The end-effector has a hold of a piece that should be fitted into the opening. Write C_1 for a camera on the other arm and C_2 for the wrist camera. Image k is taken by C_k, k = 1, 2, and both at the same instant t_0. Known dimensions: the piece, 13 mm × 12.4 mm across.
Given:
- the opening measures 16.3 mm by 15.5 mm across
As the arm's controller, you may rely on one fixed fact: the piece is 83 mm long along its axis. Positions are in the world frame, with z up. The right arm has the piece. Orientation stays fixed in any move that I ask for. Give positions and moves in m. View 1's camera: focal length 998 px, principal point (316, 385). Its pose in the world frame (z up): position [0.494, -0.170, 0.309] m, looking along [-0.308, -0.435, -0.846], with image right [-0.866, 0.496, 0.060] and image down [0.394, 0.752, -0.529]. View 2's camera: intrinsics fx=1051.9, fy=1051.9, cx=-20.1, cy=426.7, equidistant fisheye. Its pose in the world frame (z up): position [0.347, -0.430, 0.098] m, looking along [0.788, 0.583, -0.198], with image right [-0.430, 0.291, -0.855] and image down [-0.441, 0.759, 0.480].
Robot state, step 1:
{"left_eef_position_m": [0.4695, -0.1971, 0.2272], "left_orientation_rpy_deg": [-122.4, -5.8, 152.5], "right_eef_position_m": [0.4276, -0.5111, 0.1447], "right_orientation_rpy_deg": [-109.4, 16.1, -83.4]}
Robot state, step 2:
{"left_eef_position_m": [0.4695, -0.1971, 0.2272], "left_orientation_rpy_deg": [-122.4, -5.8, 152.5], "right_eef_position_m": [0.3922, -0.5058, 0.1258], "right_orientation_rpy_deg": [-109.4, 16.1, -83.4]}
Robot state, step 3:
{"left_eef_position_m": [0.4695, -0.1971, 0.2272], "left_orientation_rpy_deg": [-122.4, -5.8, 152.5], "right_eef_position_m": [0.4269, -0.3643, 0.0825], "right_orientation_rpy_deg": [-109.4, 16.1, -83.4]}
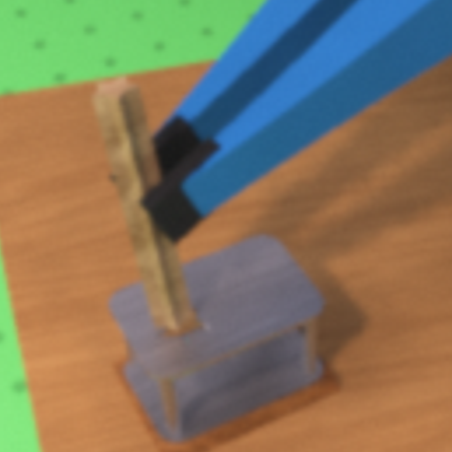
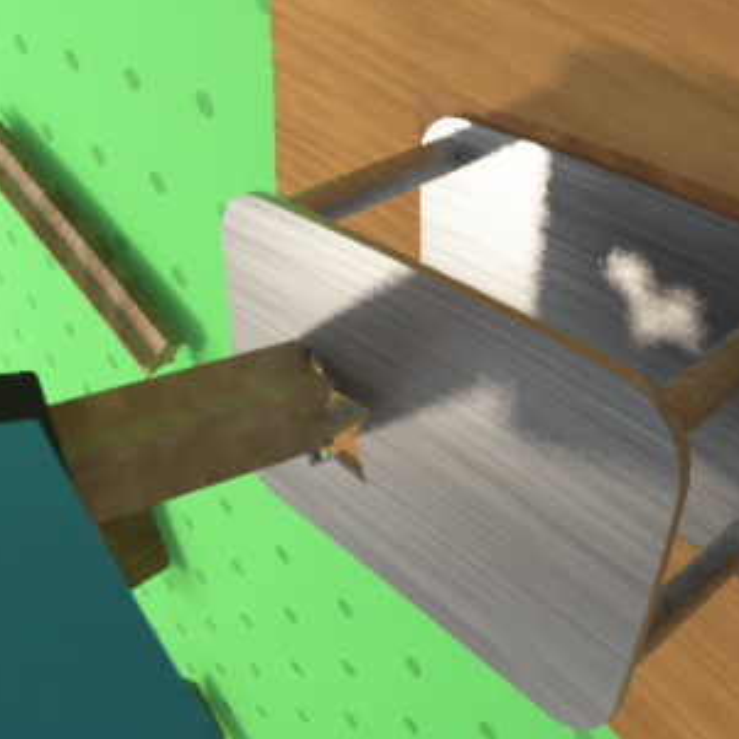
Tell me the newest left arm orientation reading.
[-122.4, -5.8, 152.5]

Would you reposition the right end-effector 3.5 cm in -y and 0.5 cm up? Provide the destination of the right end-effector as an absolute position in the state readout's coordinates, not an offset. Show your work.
Now at [0.4269, -0.3643, 0.0825]
Move by [0.0000, -0.0350, 0.0050]
x: 0.4269 + 0.0000 = 0.4269
y: -0.3643 - 0.0350 = -0.3993
z: 0.0825 + 0.0050 = 0.0875
So: [0.4269, -0.3993, 0.0875]
